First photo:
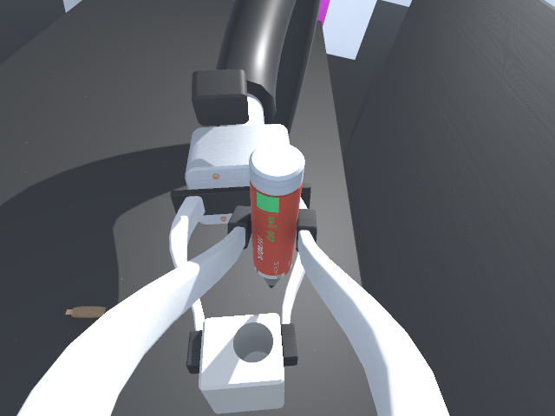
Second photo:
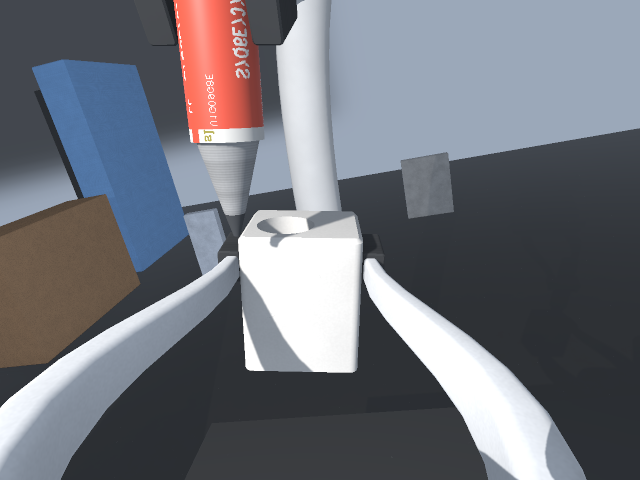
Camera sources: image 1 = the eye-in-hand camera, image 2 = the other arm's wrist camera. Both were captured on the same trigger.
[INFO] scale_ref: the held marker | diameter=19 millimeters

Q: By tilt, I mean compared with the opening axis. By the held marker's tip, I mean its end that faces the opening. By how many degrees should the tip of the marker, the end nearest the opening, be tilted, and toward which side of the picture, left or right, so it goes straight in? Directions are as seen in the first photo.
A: 2° to the right
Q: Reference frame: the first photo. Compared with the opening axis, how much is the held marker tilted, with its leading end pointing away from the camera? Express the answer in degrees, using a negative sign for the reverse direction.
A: 2
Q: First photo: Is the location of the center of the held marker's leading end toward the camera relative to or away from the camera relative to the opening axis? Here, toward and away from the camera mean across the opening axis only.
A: away
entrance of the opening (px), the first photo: (253, 341)
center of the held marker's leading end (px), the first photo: (271, 286)
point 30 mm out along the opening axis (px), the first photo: (249, 315)
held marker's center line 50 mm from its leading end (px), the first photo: (273, 232)
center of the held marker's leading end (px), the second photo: (237, 235)
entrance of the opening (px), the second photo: (285, 224)
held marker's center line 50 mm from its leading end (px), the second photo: (219, 40)
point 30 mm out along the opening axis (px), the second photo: (284, 136)
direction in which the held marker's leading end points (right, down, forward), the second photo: [0.03, 0.96, 0.29]
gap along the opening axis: 5.2 mm
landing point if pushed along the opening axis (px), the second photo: (238, 252)
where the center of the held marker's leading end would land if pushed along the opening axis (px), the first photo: (271, 291)
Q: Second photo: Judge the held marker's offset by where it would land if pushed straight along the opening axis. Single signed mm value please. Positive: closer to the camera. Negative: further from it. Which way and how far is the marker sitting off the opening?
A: 24.8
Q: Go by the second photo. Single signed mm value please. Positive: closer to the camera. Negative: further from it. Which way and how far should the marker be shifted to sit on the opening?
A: -24.8
